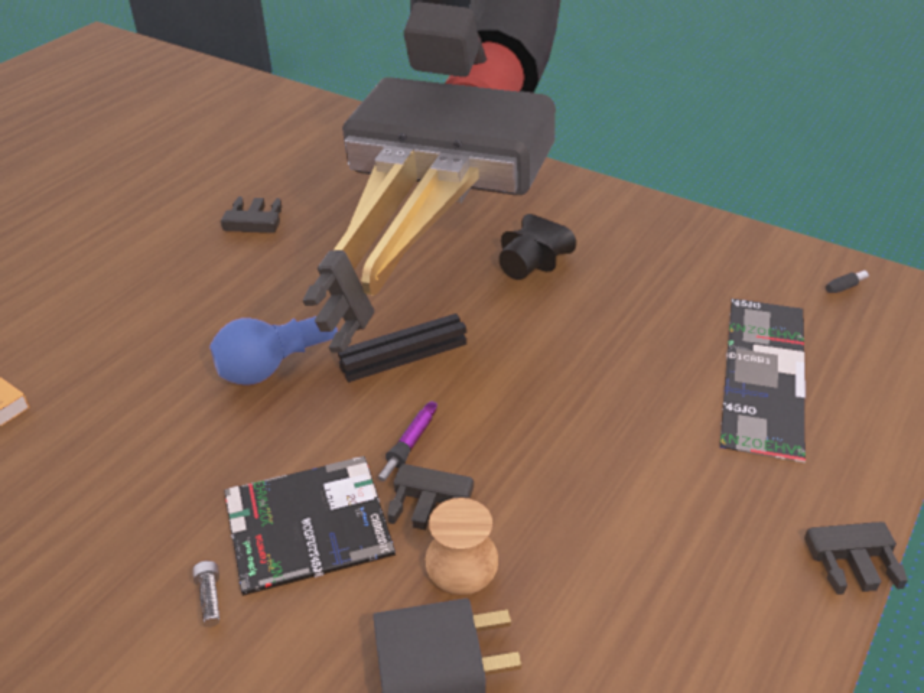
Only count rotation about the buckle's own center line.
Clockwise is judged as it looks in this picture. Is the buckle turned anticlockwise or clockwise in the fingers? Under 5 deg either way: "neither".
anticlockwise
